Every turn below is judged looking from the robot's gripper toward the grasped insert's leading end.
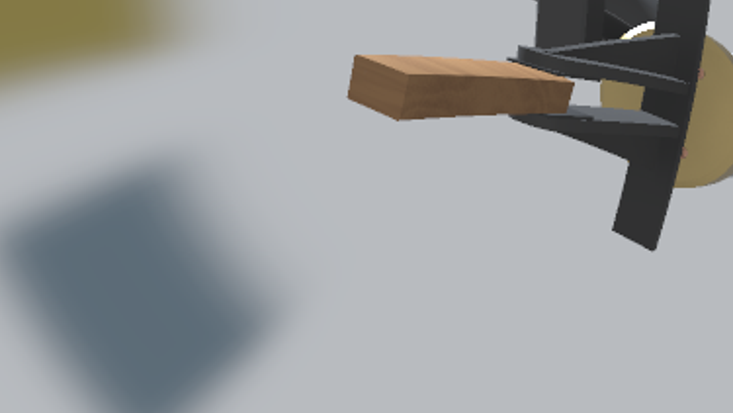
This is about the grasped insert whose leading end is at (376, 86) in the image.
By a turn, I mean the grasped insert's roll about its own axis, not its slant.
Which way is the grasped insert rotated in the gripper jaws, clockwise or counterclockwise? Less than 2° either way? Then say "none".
counterclockwise
